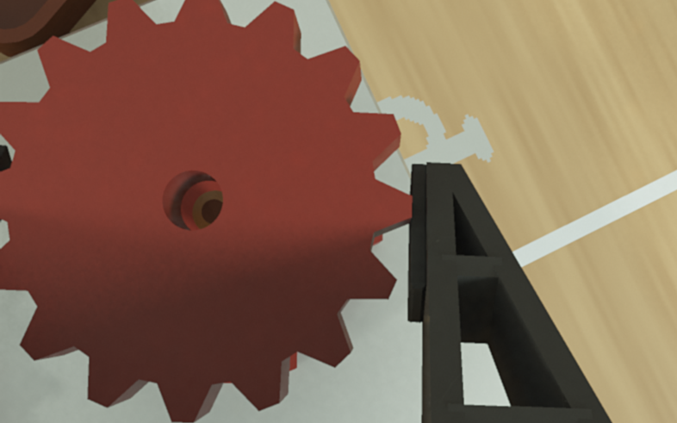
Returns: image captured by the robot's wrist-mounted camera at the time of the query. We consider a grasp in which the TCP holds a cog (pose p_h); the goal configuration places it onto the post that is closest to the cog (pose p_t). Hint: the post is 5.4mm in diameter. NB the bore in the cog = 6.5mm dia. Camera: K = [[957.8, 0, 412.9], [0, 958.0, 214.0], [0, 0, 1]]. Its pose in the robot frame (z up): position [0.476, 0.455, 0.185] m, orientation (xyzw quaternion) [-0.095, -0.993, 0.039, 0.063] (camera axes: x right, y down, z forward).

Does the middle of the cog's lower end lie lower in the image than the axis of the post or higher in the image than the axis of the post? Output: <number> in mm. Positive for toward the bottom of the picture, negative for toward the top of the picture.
0
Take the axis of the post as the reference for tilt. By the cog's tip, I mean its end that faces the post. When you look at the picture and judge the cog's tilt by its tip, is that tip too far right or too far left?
The tip is too far right.
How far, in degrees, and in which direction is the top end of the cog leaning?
5° to the left
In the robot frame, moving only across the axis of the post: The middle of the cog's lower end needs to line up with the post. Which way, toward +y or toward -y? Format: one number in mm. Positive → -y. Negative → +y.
0
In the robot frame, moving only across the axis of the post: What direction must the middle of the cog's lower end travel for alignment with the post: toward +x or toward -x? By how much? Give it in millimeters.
0 mm
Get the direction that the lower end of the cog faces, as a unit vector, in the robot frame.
[-0.08, 0.01, -1.00]
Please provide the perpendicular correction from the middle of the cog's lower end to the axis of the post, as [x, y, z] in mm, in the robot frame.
[-0.3, 0.1, 0.0]
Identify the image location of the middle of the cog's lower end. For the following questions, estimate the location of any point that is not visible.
(208, 208)
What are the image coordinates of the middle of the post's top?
(214, 211)
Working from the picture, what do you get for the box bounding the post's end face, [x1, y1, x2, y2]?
[201, 199, 226, 224]
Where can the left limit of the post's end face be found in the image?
(201, 211)
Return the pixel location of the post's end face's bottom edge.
(213, 224)
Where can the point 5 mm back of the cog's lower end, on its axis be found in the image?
(200, 204)
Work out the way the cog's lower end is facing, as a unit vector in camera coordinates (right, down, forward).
[-0.03, 0.08, 1.00]
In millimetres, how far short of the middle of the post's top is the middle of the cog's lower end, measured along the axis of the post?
Unclear when looking along the axis: roughly 0 to 12 mm. A side view would settle it.
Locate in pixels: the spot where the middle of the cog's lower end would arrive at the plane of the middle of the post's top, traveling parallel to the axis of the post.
(211, 211)
